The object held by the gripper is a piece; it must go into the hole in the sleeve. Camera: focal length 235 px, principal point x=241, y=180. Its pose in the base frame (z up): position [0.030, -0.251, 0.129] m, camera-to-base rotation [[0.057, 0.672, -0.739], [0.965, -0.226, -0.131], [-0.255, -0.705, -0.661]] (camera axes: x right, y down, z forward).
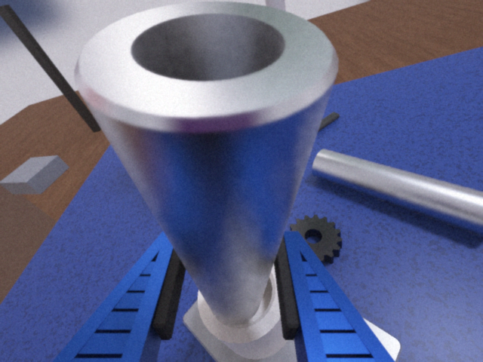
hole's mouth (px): x=241, y=288
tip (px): x=234, y=294
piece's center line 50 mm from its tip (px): x=229, y=245
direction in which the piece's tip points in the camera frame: [0.00, 0.61, 0.79]
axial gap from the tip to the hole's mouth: 4.7 mm
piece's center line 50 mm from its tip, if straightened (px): x=181, y=219

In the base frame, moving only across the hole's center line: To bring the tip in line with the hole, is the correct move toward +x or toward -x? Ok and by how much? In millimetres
-x, 3.8 mm

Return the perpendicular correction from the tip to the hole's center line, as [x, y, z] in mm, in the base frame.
[-3.8, 1.6, 0.0]

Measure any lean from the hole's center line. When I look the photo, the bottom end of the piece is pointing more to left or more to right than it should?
left

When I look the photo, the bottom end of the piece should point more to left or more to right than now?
right

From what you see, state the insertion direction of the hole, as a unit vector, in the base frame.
[0.00, 0.00, -1.00]

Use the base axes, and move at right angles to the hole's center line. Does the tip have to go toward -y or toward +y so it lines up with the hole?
+y

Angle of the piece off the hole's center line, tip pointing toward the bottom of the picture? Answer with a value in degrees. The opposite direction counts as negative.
-9

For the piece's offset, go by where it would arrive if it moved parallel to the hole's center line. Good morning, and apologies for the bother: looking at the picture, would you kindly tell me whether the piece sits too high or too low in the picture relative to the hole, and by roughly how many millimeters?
Too low, by 3.8 mm

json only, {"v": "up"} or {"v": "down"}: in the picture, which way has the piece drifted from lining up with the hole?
{"v": "down"}
